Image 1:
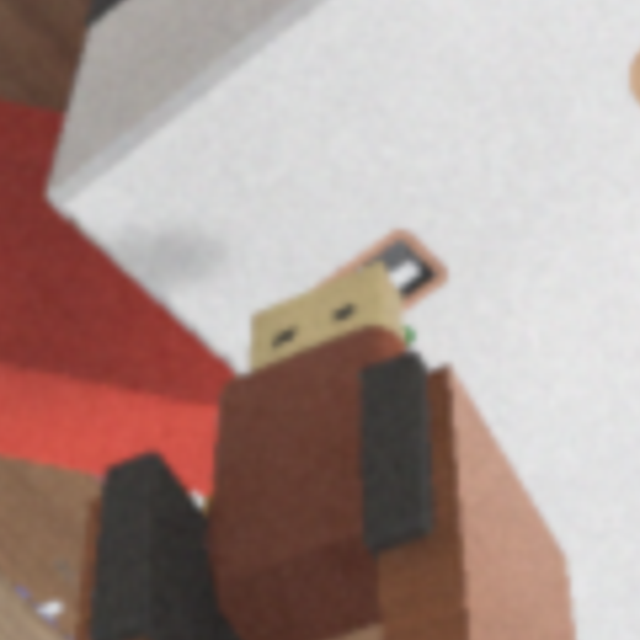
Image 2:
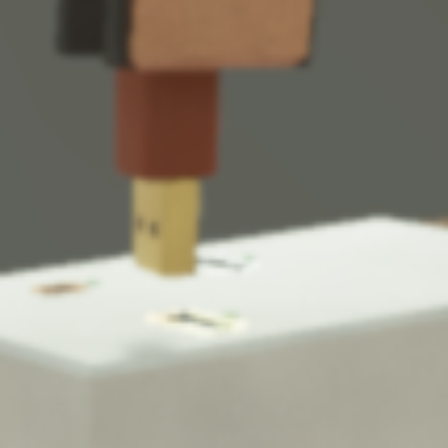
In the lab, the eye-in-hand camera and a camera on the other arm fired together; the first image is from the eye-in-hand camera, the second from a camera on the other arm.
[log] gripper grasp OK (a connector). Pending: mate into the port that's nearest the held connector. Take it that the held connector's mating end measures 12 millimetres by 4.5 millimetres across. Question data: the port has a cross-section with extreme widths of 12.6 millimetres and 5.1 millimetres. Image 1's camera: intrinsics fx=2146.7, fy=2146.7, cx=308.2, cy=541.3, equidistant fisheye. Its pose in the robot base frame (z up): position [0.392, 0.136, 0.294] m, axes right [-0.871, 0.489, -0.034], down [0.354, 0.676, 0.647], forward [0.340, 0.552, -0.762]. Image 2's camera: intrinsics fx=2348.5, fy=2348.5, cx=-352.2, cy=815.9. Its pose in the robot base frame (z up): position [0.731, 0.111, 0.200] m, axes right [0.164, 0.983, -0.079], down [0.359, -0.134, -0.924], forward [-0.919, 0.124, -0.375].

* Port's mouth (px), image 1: (364, 295)
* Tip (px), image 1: (327, 306)
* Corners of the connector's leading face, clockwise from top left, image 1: (250, 312), (380, 259), (404, 300), (275, 352)
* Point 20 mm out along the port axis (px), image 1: (361, 436)
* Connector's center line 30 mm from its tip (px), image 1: (320, 542)
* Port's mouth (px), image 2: (195, 322)
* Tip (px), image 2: (164, 271)
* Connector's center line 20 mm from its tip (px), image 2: (165, 107)
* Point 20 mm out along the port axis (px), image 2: (197, 161)
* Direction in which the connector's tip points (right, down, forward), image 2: [0.07, 0.93, 0.36]
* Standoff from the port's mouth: 7 mm
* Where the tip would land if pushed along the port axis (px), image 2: (164, 327)
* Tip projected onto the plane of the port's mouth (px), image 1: (329, 260)

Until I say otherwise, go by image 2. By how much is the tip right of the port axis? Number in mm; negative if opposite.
-4

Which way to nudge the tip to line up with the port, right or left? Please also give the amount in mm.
Right, 4 mm

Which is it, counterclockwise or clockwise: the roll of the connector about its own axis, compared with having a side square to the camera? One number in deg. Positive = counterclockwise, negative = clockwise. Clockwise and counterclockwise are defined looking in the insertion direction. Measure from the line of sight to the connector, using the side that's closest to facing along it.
19

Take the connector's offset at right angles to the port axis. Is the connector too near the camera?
Yes

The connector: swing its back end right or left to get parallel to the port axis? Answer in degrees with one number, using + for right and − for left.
0

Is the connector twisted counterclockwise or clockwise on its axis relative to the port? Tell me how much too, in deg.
Clockwise, 15 degrees
